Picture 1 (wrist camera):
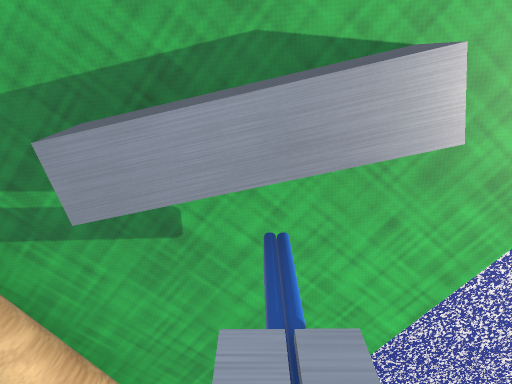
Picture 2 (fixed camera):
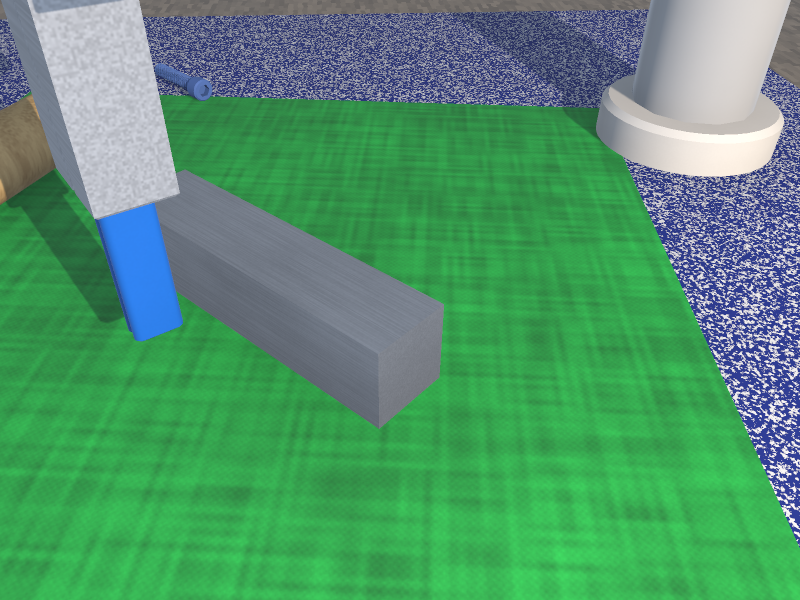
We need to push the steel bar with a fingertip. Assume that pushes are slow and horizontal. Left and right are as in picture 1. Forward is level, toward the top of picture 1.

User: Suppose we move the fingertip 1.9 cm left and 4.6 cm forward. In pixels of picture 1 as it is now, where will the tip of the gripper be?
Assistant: (219, 124)

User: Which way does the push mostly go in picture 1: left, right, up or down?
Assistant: up

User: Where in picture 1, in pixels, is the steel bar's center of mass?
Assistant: (249, 132)

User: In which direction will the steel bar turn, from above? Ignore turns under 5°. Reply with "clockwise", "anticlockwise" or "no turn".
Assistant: clockwise
